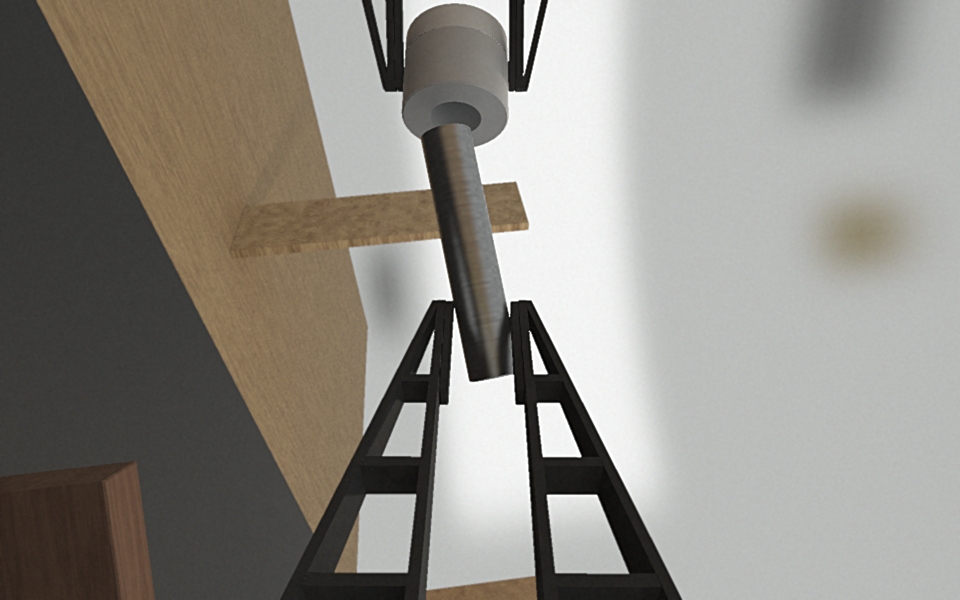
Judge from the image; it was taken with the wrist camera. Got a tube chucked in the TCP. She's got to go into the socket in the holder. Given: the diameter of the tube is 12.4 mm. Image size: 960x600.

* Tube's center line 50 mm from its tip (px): (487, 337)
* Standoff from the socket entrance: 8 mm
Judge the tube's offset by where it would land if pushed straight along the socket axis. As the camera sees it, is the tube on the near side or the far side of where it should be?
the near side
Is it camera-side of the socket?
Yes.
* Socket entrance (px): (455, 118)
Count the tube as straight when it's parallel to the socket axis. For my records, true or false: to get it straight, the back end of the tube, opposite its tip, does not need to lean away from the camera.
True
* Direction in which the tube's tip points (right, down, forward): [-0.20, -0.98, 0.09]
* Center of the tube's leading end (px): (445, 135)
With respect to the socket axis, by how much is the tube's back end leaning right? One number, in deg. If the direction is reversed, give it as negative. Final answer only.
13
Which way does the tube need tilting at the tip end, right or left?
Right
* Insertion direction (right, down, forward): [0.00, -0.94, 0.34]
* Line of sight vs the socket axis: 53 deg
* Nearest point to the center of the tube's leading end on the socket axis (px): (454, 145)
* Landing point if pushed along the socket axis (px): (446, 107)
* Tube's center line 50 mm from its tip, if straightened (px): (440, 333)
